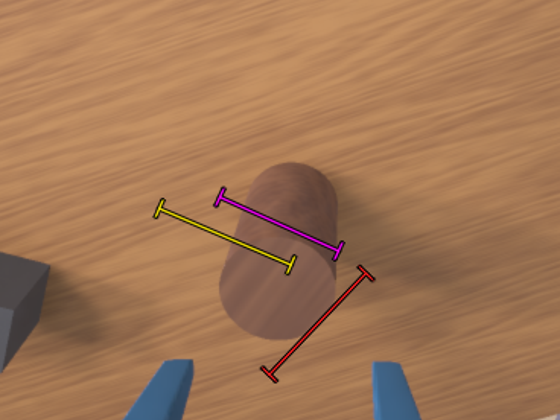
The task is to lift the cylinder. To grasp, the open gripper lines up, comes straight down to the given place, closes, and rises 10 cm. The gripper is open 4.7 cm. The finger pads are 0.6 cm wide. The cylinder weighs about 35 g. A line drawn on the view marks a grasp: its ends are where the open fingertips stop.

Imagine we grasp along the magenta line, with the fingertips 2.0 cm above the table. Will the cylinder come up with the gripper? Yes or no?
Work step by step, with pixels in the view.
Open fingertips: (219, 197) and (338, 251)
Way in: clear.
The fingers overlap it by 4.0 cm from their tips.
Width at the pads: 3.5 cm
Once gripped, the pads press on it head-on.
Weight: about 35 g
Center of mass: (285, 242), 0.0 cm horizontally from the middle of where it's gripped
The pads can hold that.
Answer: Yes
